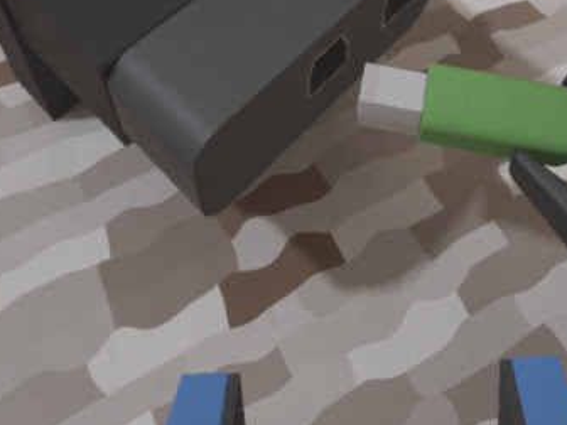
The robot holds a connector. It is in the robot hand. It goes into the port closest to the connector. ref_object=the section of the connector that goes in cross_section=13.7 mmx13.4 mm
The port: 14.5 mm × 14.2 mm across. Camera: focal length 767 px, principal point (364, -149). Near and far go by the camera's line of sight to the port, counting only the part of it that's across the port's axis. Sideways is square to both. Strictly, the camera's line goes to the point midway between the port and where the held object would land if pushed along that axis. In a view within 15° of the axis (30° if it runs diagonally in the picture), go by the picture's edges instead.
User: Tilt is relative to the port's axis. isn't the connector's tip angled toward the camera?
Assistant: yes
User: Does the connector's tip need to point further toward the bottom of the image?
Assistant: No
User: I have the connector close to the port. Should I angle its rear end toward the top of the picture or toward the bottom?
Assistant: Bottom
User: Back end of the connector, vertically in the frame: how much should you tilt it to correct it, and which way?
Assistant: 27°, down
